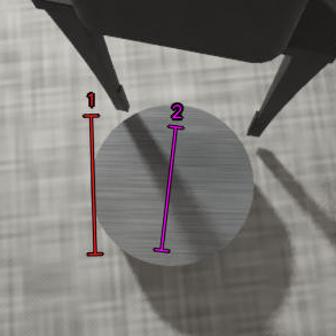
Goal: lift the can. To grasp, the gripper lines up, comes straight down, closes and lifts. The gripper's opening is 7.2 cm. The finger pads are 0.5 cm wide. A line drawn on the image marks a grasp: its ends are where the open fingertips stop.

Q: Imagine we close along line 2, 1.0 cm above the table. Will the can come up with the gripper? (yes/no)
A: no
